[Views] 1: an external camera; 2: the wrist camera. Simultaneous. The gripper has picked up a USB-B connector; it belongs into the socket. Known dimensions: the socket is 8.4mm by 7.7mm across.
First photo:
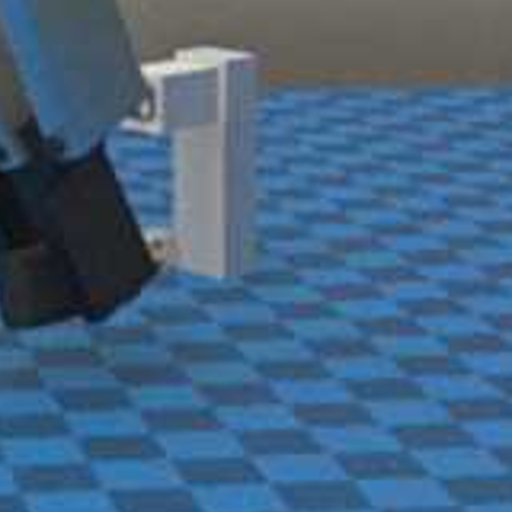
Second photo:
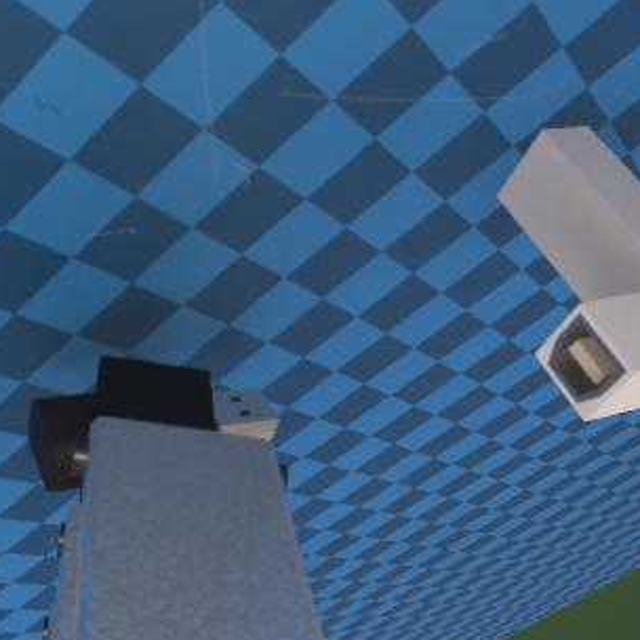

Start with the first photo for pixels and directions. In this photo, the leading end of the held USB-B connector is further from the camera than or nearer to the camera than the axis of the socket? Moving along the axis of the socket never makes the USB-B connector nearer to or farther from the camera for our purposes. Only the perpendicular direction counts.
nearer
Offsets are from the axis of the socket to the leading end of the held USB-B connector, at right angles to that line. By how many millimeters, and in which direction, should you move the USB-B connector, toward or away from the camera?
27.4 mm away from the camera
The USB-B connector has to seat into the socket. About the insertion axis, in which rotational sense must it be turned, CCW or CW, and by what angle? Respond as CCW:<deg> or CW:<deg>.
CW:12.6
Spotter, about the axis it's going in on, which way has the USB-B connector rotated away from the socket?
Counterclockwise
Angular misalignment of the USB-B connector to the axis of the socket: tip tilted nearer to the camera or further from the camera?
nearer
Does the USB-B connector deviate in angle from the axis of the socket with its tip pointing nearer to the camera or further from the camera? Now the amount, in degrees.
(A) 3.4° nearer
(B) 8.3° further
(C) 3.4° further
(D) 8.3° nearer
A
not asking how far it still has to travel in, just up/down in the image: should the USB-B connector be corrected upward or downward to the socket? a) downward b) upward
b
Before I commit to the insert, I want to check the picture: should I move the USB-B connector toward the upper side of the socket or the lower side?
Move it toward the upper side in the picture.
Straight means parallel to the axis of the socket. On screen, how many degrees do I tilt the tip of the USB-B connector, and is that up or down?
2.8°, down
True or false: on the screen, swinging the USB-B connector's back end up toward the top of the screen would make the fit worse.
False
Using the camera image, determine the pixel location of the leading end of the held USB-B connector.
(167, 248)
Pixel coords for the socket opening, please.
(142, 100)
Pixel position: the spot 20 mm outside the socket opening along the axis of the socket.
(74, 112)
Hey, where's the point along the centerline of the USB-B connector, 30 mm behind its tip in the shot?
(51, 282)
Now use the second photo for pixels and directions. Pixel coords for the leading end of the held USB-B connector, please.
(264, 418)
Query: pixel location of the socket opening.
(582, 362)
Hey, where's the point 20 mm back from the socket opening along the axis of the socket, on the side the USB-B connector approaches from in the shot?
(470, 386)
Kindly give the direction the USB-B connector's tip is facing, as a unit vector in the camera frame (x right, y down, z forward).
[0.93, -0.08, 0.36]
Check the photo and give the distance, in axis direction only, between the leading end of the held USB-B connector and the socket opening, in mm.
28.9 mm
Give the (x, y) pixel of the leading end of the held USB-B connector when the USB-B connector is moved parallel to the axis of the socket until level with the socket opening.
(401, 390)
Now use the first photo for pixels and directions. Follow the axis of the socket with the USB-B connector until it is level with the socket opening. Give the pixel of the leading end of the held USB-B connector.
(266, 225)
